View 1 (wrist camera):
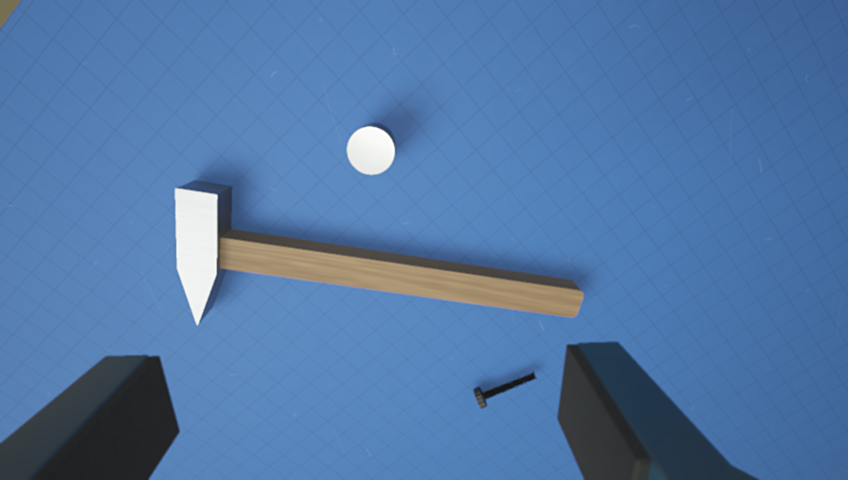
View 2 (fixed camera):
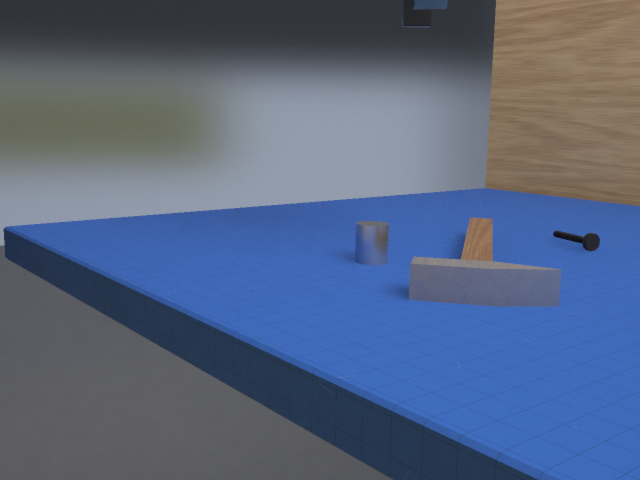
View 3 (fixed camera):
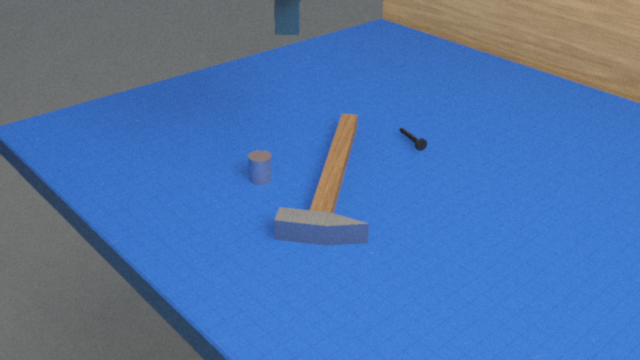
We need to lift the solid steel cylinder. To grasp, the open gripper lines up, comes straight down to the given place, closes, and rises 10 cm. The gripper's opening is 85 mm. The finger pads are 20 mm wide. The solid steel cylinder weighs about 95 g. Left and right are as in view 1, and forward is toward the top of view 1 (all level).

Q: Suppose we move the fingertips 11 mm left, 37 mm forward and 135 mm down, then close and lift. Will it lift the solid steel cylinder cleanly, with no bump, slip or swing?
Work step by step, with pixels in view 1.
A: Open fingertips: (279, 141) and (454, 138)
Their height above the table: 35 mm
Way in: clear.
Between the pads: nothing. They close 8 mm short of it.
Answer: No

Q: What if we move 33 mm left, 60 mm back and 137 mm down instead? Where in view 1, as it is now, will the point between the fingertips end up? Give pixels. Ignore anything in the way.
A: (335, 312)

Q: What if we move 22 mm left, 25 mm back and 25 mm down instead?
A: (303, 401)

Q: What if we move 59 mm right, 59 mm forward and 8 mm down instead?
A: (663, 100)
